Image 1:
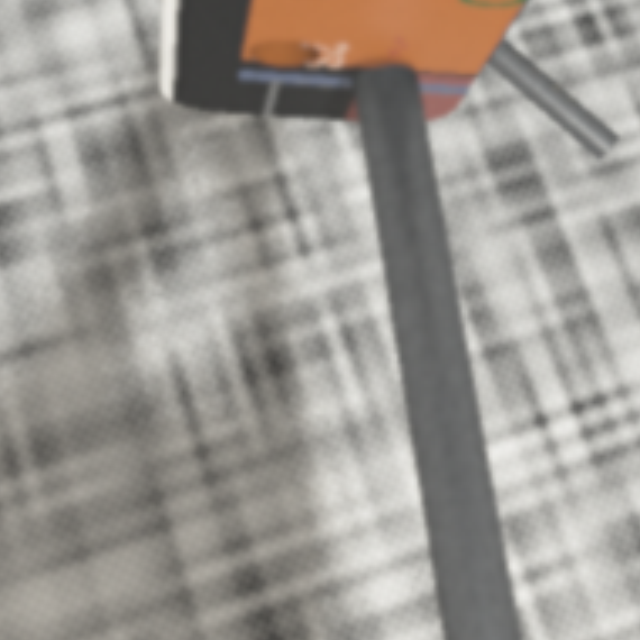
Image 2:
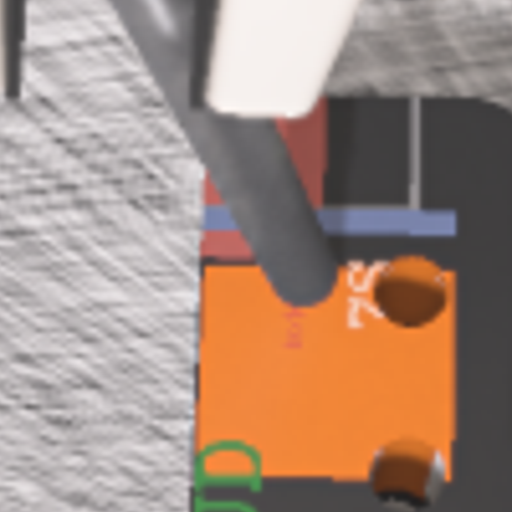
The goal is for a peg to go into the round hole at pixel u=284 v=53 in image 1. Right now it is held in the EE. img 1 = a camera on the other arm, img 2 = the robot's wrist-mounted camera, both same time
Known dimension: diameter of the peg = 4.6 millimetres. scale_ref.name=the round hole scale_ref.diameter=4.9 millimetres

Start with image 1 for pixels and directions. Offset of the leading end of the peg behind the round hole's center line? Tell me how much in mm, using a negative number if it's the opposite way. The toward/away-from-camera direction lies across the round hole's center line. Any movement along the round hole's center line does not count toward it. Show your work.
Image 1: leading end at [384, 77], round hole at [284, 53]
Image 2: leading end at [304, 274], round hole at [411, 292]
Let g be the gap along the axis, d the offset away from image 1's camera, and s the offset to the right in image 1
s ≈ 6.9 mm
In image 1 it looks 1.4 mm out along the axis: 0.93 g + 0.36 d - 0.01 s = 1.4
In image 2 it looks -0.1 mm out along the axis: 0.35 g + 0.9 d - 0.27 s = -0.1
Solving: g = 1.0 mm, d = 1.6 mm
Answer: 1.6
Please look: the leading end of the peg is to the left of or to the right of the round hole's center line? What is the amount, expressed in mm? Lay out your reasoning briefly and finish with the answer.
Leading end at [384, 77], round hole at [284, 53]
Gap along the axis ≈ 1.0 mm
Pushed straight in, it lands at [385, 64]
Its miss has a component of 100.4 px to the right
Scale that way ≈ 14.48 px/mm
Offset = 100.4 / 14.48 = 6.9 mm
Answer: 6.9 mm right
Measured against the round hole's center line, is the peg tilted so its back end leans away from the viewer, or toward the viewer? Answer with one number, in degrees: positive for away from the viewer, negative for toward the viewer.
-3
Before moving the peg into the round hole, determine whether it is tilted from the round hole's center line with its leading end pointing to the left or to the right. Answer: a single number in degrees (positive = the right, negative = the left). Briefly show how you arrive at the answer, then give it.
Leading end at [384, 77]
30 mm back along its center line: [463, 526]
If it were straight, that would be at [378, 533]
The difference has a component of 83.7 px to the right
At about 16.26 px/mm, that's 83.7 / 16.26 = 5.1 mm
Its back end leans asin(5.1 / 30) = 10° that way, so its leading end points to the left
Answer: -10
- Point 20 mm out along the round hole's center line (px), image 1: [272, 347]
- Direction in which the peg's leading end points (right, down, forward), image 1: [-0.15, -0.91, 0.38]
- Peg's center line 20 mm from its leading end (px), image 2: [253, 171]
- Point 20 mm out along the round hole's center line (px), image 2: [436, 170]
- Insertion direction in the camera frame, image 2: [0.09, 0.21, 0.97]
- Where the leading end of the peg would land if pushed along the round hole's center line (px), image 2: [304, 279]
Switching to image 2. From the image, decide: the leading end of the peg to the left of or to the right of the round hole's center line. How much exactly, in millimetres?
7.1 mm left
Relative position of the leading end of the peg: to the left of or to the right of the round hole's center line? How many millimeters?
7.1 mm left
